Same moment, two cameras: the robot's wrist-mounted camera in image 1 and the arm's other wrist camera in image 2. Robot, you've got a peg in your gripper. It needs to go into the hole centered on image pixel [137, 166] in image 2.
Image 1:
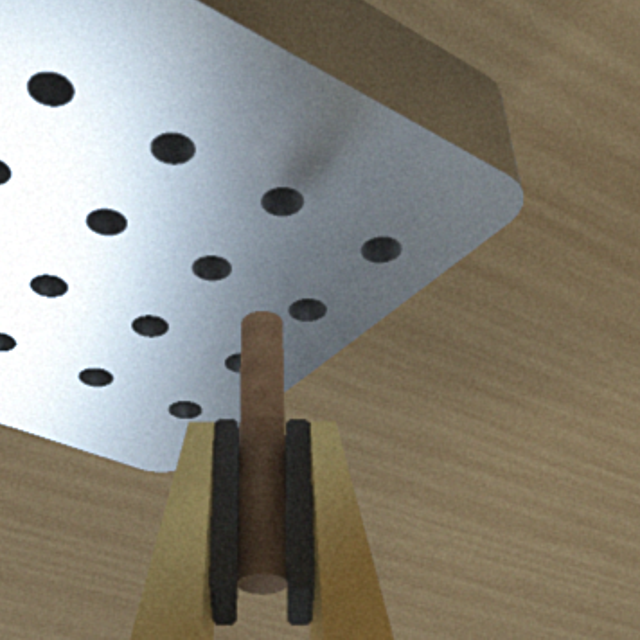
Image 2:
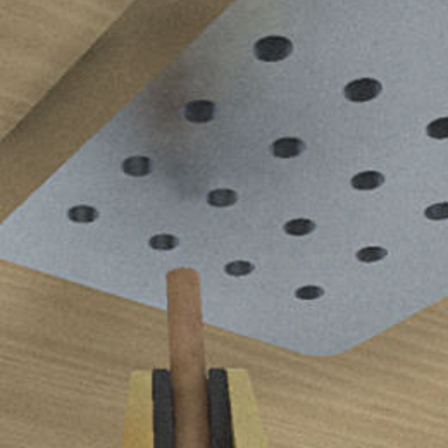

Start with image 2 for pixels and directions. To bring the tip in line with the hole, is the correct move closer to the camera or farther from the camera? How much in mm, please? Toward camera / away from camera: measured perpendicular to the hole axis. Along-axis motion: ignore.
10.3 mm closer
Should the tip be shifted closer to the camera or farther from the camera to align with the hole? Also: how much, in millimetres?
10.3 mm closer
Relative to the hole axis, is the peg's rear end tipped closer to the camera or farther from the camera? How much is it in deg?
0°
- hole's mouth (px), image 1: [307, 310]
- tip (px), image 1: [262, 323]
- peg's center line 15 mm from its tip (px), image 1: [262, 458]
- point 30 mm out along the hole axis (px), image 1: [316, 567]
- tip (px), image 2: [182, 275]
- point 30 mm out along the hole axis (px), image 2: [143, 407]
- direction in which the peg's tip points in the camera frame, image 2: [0.00, -0.74, 0.67]
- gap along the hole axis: 9.4 mm
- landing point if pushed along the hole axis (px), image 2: [179, 211]
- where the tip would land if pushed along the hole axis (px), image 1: [262, 251]
